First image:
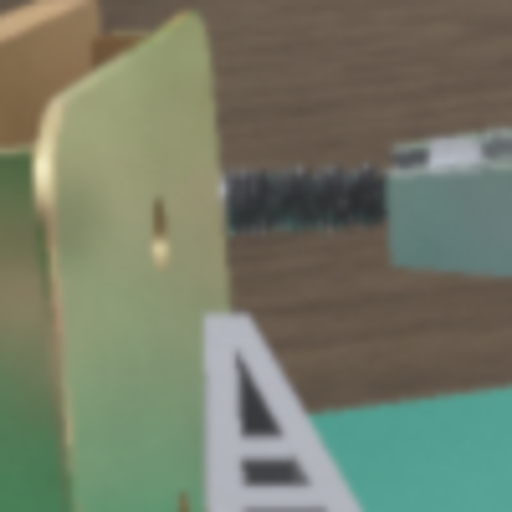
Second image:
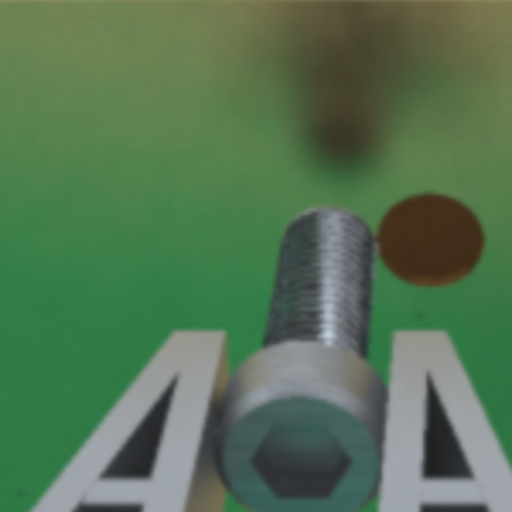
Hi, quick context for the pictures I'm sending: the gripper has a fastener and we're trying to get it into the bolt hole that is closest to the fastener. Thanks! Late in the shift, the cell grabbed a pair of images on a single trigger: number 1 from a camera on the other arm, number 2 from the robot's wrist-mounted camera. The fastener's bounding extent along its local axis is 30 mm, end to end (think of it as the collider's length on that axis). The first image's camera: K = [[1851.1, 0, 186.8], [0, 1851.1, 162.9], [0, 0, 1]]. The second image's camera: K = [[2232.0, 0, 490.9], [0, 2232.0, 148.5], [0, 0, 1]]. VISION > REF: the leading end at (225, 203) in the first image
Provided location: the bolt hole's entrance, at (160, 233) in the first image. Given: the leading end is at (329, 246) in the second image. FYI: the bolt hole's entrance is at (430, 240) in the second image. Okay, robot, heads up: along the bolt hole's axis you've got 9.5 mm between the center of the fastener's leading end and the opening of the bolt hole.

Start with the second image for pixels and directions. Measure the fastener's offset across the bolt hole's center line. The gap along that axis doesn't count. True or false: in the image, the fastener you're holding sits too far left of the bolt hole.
True

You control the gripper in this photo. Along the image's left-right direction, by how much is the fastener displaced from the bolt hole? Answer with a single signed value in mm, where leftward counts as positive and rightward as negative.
+8.3 mm

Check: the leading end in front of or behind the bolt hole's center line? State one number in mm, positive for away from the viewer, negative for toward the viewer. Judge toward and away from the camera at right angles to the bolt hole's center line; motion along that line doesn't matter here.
-4.2

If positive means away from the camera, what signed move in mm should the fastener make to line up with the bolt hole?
+4.2 mm
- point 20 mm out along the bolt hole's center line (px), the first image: (323, 226)
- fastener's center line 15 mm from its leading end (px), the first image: (354, 197)
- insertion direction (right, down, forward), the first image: [-0.99, 0.05, 0.16]
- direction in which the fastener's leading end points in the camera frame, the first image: [-0.99, 0.05, 0.16]
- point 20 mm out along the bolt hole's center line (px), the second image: (424, 368)
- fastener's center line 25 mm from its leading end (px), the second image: (306, 421)
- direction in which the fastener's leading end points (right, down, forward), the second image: [0.00, -0.46, 0.89]
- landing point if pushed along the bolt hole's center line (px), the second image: (336, 190)
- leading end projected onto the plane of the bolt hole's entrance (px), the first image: (145, 207)
